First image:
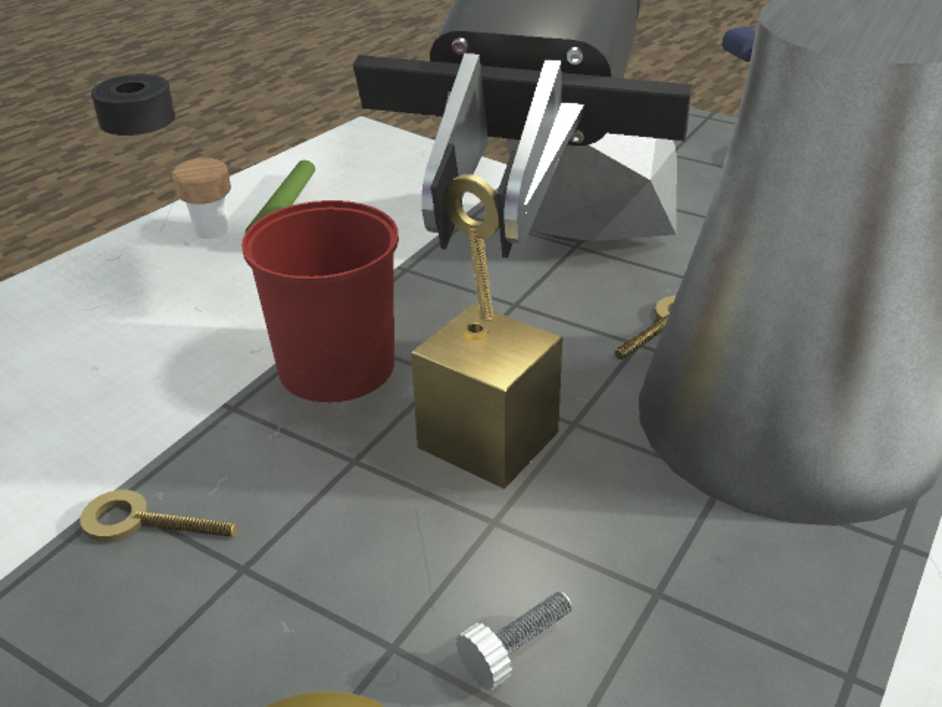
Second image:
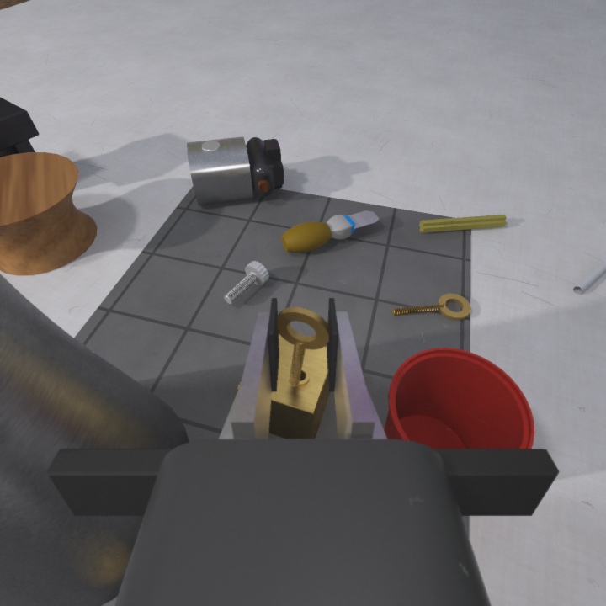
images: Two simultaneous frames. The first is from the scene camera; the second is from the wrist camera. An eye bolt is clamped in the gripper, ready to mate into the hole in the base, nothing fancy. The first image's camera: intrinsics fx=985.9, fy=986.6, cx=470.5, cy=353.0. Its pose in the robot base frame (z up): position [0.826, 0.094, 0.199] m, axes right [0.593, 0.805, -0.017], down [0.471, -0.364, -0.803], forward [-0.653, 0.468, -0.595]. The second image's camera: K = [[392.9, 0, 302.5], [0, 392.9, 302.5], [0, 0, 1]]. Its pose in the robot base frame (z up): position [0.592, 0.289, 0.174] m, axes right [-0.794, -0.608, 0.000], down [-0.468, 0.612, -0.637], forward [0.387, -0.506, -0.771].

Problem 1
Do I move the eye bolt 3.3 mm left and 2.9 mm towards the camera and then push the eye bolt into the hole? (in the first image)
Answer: Not yet. Tilt the eye bolt's back end 5° right, pivoting on its tip. Then make that move, and slide it straight in.
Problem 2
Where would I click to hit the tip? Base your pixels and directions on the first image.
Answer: [486, 317]
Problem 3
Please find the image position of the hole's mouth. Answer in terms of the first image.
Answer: [475, 327]
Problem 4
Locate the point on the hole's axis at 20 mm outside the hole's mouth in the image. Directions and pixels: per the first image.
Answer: [473, 267]
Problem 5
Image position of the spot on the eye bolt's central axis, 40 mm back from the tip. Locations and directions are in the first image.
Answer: [471, 190]
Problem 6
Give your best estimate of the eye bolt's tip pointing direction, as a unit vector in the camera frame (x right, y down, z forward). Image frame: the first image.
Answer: [0.11, 0.81, 0.57]
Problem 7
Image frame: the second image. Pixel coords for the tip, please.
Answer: [294, 382]
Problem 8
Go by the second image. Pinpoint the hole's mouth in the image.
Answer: [300, 375]
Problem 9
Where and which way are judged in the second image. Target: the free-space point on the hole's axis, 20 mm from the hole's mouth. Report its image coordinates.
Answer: [299, 347]
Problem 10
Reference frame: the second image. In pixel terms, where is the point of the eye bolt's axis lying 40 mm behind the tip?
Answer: [304, 319]
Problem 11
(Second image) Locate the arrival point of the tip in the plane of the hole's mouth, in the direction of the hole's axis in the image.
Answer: [294, 384]
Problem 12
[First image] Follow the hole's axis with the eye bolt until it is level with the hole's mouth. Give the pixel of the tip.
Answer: [486, 321]
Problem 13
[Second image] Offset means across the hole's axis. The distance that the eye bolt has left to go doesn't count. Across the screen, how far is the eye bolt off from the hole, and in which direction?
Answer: 2.4 mm to the left
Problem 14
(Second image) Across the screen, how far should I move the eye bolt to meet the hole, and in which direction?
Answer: 2.4 mm to the right
